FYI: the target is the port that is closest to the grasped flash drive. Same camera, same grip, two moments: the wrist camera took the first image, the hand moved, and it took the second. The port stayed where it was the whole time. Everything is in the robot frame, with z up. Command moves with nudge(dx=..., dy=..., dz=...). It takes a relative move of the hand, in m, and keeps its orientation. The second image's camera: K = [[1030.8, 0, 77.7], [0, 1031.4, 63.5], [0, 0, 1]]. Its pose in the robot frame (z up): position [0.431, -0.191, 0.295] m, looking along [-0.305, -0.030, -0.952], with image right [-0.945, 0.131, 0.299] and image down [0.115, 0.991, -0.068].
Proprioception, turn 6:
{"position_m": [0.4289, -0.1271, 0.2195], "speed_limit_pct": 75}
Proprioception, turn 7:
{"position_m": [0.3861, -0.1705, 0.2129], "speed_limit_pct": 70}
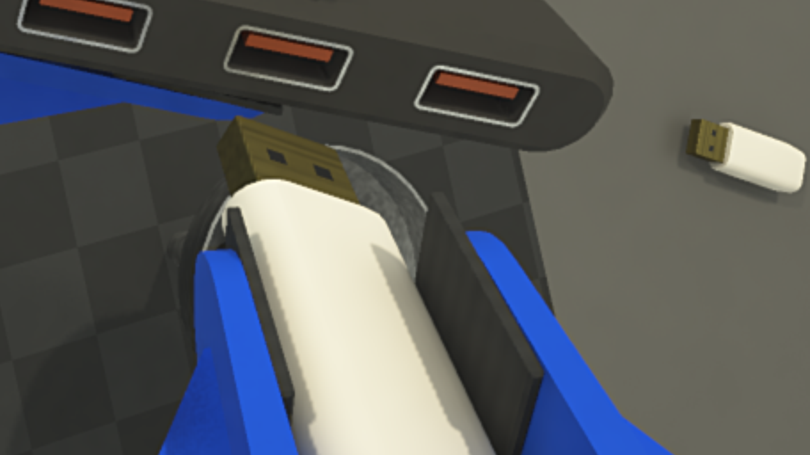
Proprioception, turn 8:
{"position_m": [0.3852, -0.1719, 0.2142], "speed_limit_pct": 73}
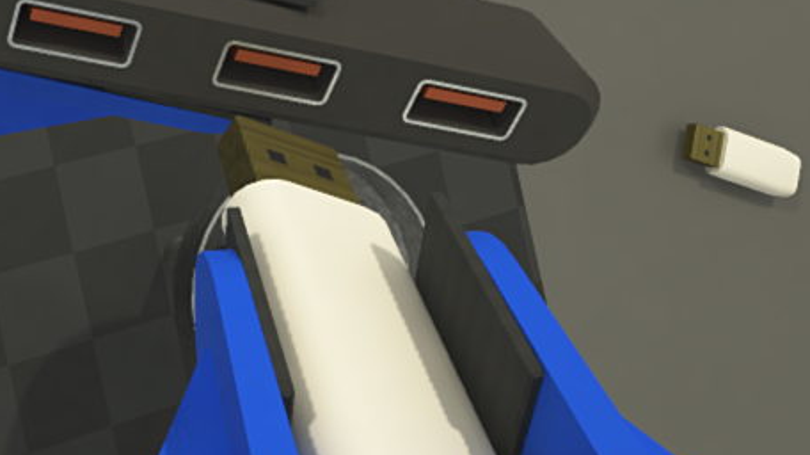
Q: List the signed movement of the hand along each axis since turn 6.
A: [-0.0437, -0.0448, -0.0053]

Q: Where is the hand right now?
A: [0.3852, -0.1719, 0.2142]

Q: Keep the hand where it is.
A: nudge(dx=0.0000, dy=0.0000, dz=0.0000)
